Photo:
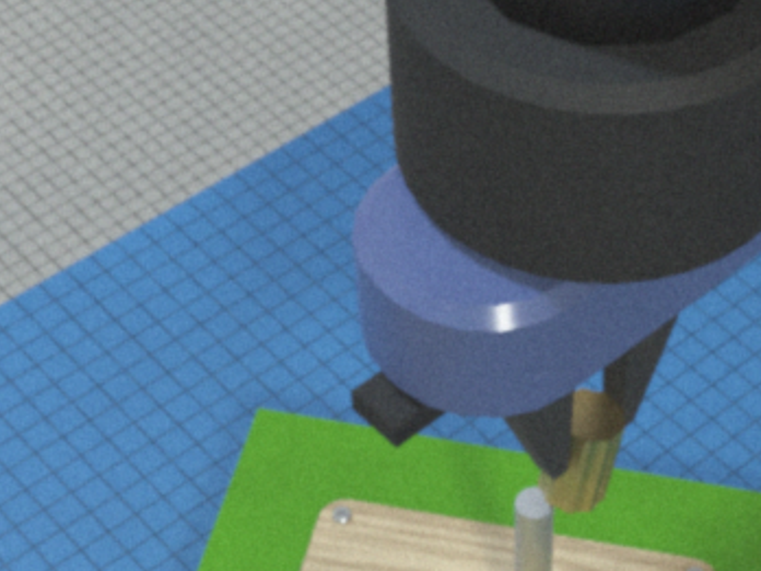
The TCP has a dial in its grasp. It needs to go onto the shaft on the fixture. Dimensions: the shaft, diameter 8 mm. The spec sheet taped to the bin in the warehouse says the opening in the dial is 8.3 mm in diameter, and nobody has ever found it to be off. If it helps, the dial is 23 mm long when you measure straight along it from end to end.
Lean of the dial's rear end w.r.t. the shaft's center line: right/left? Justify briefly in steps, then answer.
Bottom at x=571, y=487
20 mm back along its center line: x=588, y=424
If it were straight, that would be at x=573, y=427
The difference has a component of 14.8 px right
At about 5.02 px/mm, that's 14.8 / 5.02 = 2.9 mm
Its rear end leans asin(2.9 / 20) = 8° that way, so its bottom points left
=> right
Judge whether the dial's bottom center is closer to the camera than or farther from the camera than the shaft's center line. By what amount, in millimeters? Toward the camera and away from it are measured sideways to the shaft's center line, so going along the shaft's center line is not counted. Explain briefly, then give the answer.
Bottom at x=571, y=487, shaft at x=534, y=502
Gap along the axis ≈ 1.2 mm
Pushed straight on, it lands at x=571, y=491
Its miss has a component of 12.6 px farther from the camera
Scale that way ≈ 3.92 px/mm
Offset = 12.6 / 3.92 = 3.2 mm
=> farther, 3.2 mm
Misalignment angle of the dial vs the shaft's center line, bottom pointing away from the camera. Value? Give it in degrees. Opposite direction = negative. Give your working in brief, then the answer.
If it were straight, the dial would be seen about 36° from end-on
It's seen about 40° from end-on
Its rear end leans 40 - 36 = 4° farther from the camera, so its bottom points closer to the camera
=> -4
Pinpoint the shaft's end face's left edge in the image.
x=515, y=502
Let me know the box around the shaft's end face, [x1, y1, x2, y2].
[515, 487, 554, 518]
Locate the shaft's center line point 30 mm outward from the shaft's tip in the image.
x=536, y=412
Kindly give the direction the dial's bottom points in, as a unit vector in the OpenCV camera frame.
[-0.19, 0.67, 0.72]
